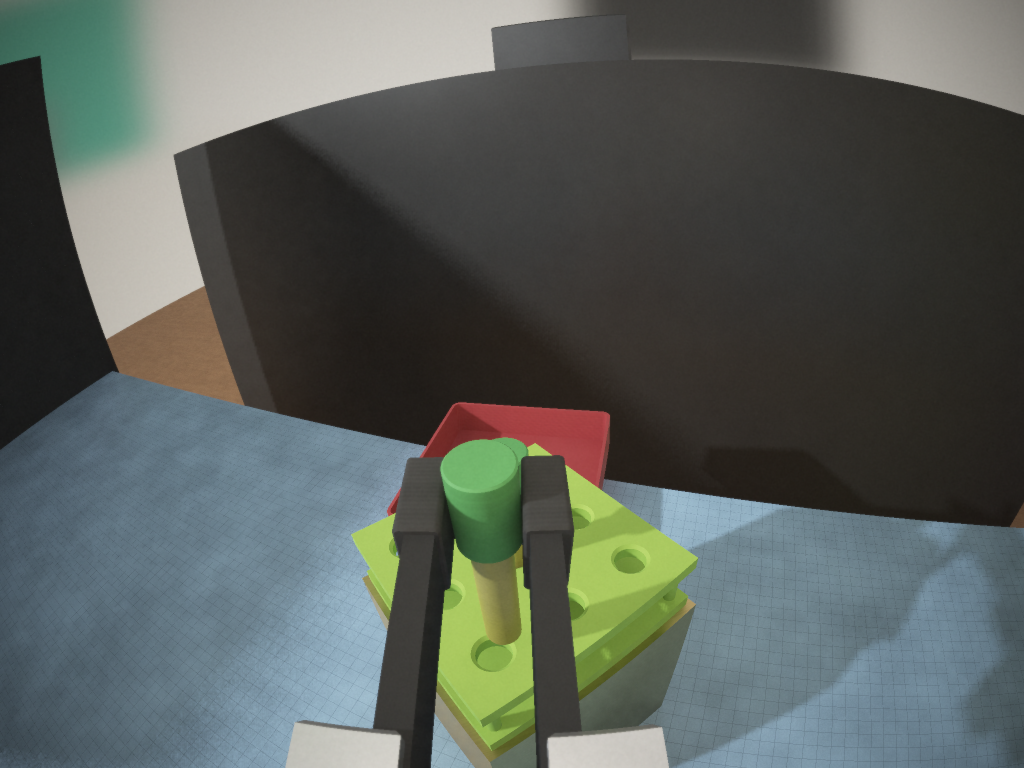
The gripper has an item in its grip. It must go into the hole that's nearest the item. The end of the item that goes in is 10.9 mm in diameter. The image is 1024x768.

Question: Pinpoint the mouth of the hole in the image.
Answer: (493, 652)

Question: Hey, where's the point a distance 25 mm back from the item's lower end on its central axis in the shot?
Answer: (497, 587)

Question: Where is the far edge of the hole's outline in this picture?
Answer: (490, 637)

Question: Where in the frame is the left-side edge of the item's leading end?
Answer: (489, 633)

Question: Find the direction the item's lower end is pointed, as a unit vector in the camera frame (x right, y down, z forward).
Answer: [0.06, 0.83, 0.55]

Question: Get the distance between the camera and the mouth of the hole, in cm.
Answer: 16.4 cm

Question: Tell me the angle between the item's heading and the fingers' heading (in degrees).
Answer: 89 deg

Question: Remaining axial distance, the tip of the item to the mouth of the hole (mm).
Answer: 7 mm

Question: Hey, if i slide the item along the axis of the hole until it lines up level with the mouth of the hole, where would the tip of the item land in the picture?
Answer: (505, 641)

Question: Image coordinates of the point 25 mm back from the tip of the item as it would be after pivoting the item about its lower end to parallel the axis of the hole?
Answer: (495, 582)

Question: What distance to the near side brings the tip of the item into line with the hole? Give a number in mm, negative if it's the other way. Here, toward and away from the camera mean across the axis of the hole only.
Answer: 3

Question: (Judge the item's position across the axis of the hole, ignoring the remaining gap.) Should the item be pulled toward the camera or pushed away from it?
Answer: pulled

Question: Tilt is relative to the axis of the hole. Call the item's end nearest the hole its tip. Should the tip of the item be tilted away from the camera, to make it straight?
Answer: No

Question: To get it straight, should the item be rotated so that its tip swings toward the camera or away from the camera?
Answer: Toward the camera

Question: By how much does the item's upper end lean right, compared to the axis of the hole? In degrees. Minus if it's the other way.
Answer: 1

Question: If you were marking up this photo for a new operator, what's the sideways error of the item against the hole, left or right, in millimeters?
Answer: Right, 4 mm

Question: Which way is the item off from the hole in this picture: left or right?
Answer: right

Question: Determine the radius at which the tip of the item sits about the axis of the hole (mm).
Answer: 6 mm
